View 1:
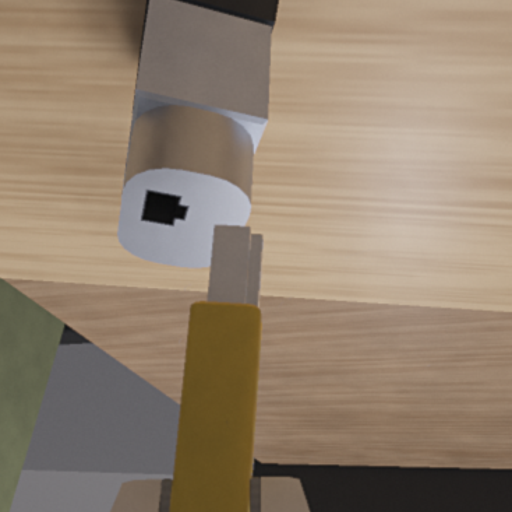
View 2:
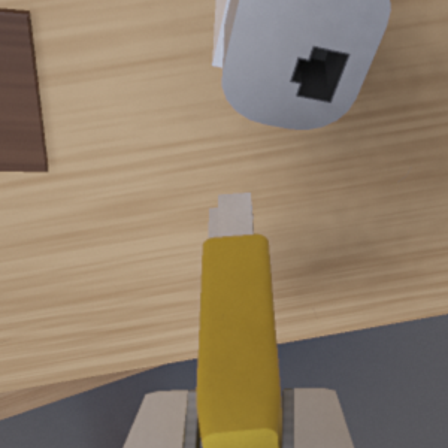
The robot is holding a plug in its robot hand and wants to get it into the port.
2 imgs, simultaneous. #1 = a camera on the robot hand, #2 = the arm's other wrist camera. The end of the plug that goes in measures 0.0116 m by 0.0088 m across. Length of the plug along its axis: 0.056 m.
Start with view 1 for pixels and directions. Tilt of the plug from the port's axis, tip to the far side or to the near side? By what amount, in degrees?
10° to the near side
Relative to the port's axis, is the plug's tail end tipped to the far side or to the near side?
far side
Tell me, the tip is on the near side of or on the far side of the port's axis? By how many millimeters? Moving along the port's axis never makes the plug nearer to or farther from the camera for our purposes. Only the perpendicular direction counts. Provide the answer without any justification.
23.0 mm to the near side
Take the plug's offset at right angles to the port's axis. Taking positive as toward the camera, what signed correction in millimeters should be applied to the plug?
-23.0 mm
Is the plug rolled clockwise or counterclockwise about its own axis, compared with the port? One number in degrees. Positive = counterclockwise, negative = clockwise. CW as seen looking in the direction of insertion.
16
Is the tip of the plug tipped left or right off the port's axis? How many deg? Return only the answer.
0°
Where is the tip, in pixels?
[234, 237]
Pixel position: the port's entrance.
[160, 208]
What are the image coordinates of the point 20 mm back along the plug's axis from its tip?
[225, 340]
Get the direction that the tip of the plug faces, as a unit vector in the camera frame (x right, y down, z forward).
[0.06, -0.96, 0.27]
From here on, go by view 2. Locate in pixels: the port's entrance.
[322, 75]
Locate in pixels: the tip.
[236, 215]
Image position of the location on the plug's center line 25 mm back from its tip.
[238, 301]
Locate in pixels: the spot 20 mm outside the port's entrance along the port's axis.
[330, 139]
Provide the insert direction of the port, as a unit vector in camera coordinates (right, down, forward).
[-0.07, -0.74, 0.67]
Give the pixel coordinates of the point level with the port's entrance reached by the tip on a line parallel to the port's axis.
[237, 150]
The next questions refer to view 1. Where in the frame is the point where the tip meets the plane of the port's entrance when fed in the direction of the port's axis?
[239, 153]
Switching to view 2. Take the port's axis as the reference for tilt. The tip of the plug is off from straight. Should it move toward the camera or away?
toward
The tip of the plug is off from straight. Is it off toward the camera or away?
away
